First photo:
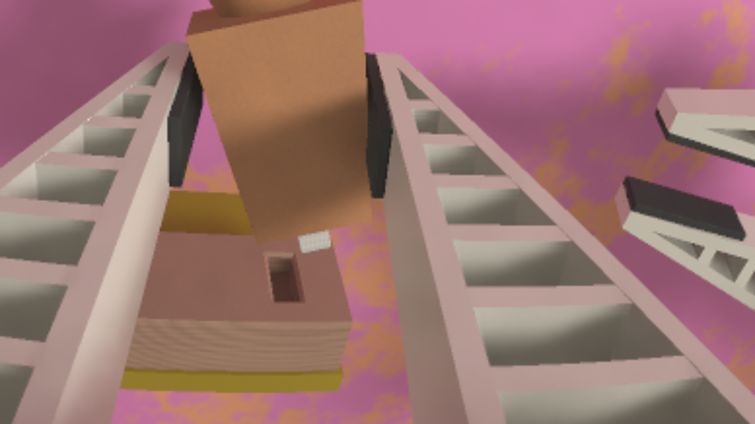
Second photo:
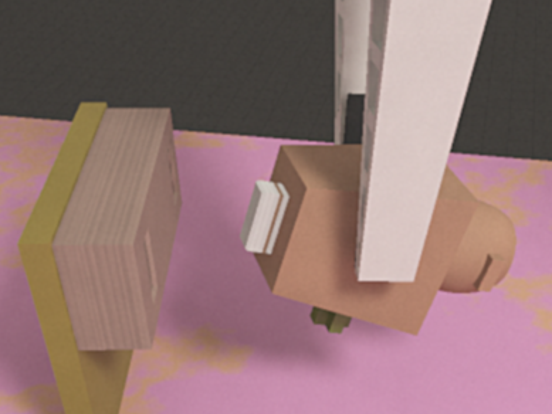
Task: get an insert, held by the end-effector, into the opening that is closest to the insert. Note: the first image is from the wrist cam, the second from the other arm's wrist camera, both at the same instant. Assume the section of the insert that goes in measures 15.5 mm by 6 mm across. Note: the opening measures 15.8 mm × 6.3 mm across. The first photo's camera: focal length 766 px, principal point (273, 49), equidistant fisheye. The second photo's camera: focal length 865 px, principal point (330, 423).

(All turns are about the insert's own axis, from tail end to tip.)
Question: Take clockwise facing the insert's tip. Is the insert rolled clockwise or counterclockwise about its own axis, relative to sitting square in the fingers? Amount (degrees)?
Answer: 6° clockwise
